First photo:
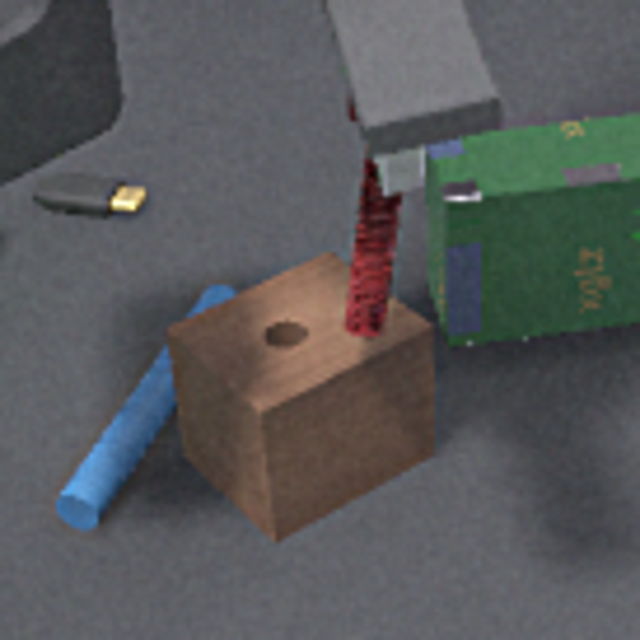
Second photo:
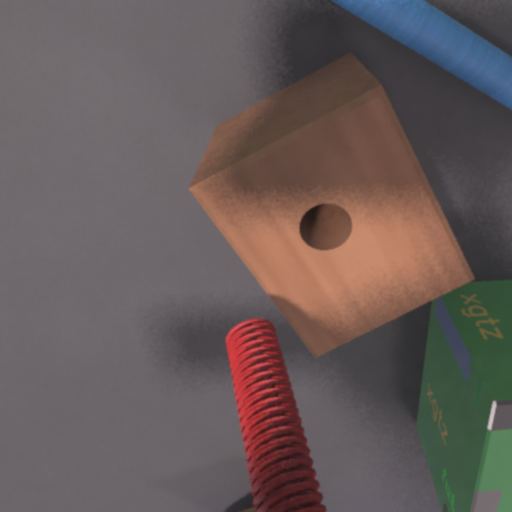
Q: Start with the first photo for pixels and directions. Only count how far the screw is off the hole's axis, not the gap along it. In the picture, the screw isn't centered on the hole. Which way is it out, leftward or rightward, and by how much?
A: Rightward, 15.0 mm
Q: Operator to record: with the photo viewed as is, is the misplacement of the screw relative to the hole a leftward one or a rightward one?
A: Rightward
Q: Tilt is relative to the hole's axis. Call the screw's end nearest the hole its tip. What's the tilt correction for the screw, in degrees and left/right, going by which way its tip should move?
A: 10° right
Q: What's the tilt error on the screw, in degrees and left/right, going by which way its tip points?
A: 10° left
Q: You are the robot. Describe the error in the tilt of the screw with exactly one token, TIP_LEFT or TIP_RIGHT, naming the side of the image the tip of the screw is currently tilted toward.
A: TIP_LEFT
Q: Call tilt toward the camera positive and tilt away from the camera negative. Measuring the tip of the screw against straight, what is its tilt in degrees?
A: +14°
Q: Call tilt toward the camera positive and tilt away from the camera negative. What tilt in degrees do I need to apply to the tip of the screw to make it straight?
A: -14°
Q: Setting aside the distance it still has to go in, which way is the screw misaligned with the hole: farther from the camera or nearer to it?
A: Nearer
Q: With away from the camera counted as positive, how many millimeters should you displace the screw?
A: 11.1 mm
